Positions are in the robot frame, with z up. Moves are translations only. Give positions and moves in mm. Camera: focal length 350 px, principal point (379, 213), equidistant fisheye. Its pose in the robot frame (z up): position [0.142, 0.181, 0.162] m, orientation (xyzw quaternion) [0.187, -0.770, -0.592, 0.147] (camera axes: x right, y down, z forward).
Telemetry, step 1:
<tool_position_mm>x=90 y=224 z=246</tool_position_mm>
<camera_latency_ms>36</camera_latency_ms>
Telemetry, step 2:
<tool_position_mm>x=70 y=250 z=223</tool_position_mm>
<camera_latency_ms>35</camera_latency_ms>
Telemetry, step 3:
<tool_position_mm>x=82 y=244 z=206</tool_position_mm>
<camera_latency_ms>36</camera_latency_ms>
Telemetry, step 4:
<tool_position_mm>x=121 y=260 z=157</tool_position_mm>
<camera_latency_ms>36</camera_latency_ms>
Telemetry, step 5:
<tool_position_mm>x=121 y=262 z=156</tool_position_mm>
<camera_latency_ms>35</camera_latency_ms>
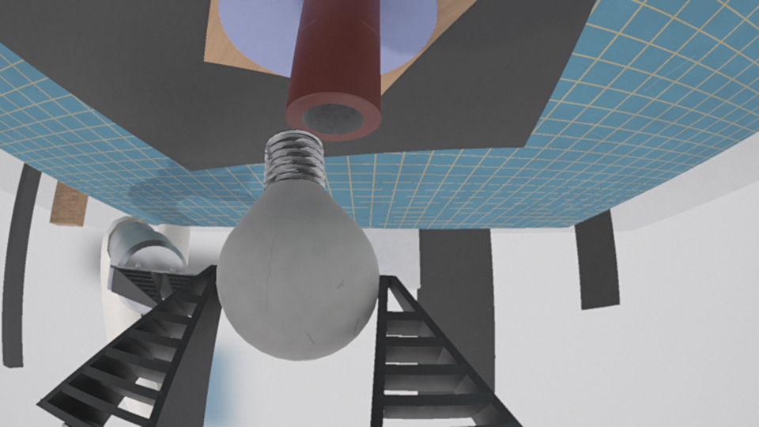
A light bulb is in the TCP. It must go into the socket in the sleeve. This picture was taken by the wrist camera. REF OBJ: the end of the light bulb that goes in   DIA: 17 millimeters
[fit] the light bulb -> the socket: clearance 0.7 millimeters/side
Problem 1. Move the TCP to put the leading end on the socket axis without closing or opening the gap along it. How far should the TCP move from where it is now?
x=-10 y=-5 z=0
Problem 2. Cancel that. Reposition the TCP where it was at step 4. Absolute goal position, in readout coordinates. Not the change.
x=121 y=260 z=157
